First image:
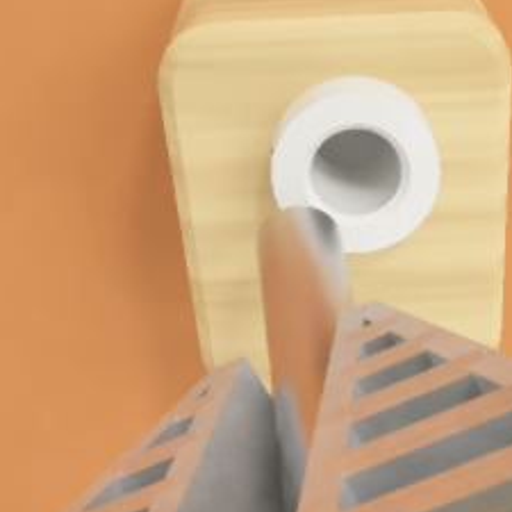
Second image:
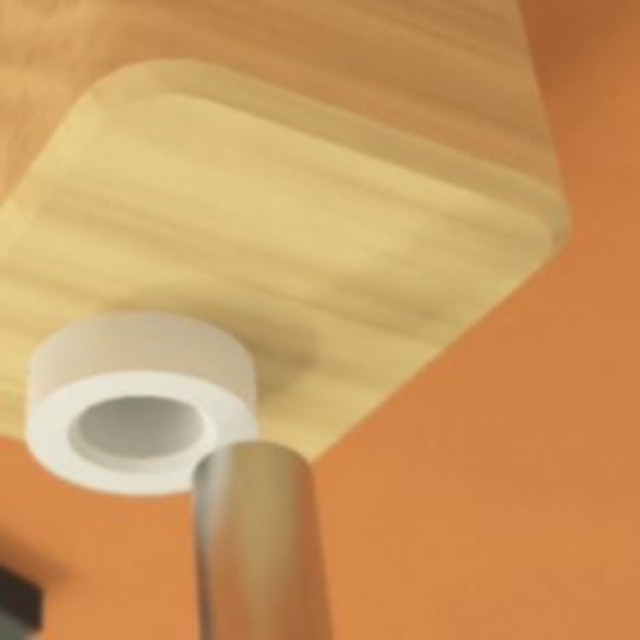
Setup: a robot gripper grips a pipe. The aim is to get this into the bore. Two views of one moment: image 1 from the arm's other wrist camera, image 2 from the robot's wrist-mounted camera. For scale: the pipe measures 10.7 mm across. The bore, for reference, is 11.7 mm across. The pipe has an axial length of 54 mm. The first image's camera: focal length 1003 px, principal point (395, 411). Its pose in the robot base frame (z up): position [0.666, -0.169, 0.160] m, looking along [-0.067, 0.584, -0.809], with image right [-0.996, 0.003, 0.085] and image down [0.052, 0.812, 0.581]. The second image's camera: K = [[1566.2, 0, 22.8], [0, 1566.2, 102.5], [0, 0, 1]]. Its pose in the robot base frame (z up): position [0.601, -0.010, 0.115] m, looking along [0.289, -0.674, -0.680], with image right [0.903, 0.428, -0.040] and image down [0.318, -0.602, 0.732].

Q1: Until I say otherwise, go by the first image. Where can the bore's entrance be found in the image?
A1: (356, 176)
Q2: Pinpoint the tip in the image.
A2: (299, 242)
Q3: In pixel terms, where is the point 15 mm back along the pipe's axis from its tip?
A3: (311, 317)
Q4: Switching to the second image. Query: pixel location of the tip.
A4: (252, 480)
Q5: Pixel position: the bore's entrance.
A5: (141, 436)
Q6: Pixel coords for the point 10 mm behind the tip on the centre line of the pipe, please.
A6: (260, 577)
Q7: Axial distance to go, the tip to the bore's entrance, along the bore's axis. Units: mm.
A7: 5.4 mm
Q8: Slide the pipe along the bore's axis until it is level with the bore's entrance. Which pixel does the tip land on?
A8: (248, 426)
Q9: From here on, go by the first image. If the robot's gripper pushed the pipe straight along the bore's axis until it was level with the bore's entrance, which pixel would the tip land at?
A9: (298, 223)
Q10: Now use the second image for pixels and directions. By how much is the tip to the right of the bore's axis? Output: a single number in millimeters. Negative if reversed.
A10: 9.6
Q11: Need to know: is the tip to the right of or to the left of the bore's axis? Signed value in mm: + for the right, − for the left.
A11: 9.6
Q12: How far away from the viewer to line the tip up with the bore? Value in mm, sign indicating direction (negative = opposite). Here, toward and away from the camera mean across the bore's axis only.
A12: 1.3
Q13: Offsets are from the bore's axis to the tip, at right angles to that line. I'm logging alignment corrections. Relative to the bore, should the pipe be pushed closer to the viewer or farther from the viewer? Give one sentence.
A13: It should be pushed farther from the viewer.
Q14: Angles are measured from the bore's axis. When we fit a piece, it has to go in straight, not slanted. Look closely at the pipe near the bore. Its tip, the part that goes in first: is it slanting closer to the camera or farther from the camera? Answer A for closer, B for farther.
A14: B
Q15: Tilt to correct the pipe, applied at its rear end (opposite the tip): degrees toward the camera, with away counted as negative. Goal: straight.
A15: -10°
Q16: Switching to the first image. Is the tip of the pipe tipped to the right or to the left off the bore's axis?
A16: left
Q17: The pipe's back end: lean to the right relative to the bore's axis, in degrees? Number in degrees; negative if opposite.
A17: 4
